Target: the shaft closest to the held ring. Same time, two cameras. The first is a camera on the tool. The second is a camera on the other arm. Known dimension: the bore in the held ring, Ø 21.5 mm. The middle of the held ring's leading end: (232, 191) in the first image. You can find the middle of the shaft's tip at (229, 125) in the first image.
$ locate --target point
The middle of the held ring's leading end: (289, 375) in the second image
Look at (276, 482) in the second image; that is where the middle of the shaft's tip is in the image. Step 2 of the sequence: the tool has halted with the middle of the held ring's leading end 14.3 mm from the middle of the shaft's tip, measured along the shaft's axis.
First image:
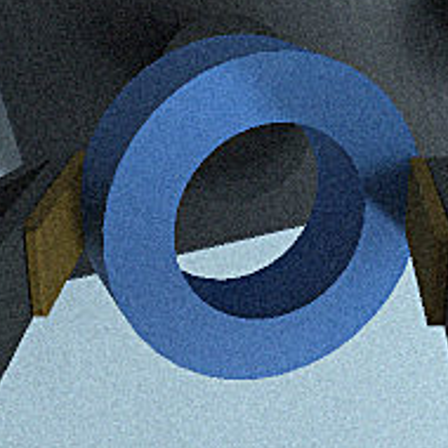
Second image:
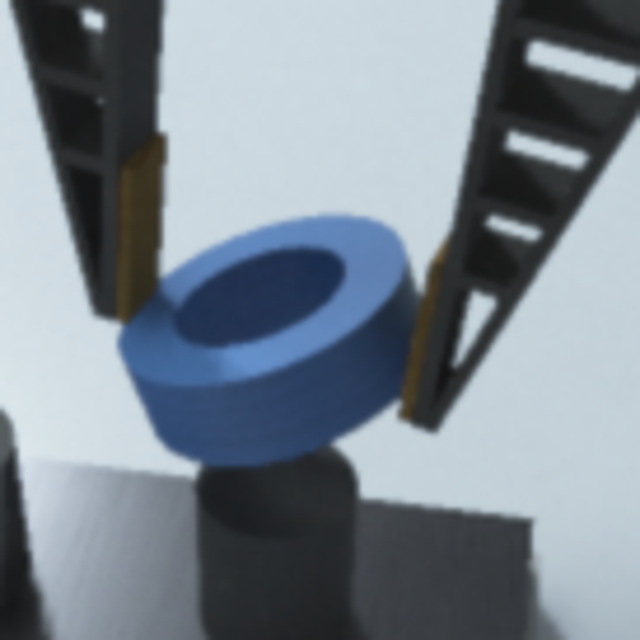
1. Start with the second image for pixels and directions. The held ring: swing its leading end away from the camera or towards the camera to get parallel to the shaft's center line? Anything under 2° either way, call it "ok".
away
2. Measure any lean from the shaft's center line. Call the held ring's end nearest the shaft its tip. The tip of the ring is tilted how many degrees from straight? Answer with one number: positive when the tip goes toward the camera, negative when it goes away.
+6°
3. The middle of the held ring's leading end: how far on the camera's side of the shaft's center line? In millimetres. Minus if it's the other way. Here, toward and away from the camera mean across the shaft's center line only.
-3.4
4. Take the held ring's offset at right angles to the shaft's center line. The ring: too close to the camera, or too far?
Too far
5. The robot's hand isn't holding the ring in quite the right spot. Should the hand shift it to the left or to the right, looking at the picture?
It should shift it to the left.
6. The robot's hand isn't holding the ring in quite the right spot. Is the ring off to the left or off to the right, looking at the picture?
It's off to the right.
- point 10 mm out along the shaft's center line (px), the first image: (230, 148)
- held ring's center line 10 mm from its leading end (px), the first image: (266, 218)
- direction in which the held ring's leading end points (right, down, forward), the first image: [-0.39, -0.27, 0.88]
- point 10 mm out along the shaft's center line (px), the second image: (277, 421)
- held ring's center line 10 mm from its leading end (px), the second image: (263, 307)
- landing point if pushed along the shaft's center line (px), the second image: (287, 464)
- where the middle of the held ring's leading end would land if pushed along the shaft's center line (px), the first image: (230, 153)
